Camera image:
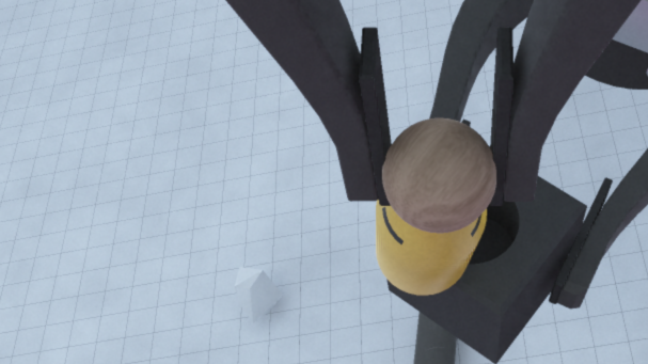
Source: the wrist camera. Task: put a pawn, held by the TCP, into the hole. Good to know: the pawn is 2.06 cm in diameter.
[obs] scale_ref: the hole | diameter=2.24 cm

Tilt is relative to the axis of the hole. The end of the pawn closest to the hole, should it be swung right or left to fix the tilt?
It should be swung right.

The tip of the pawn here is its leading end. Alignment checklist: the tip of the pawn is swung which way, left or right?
left

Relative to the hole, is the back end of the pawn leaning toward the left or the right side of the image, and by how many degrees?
Toward the right side, 5 degrees

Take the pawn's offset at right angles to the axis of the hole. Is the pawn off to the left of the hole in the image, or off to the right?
It's off to the left.

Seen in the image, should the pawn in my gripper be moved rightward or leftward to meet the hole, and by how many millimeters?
Rightward, 11 mm

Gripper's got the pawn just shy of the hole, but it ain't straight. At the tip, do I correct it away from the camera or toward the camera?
Toward

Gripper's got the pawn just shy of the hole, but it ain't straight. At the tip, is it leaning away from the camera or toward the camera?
Away

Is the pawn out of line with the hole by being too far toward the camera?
Yes

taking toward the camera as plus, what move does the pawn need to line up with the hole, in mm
-9 mm
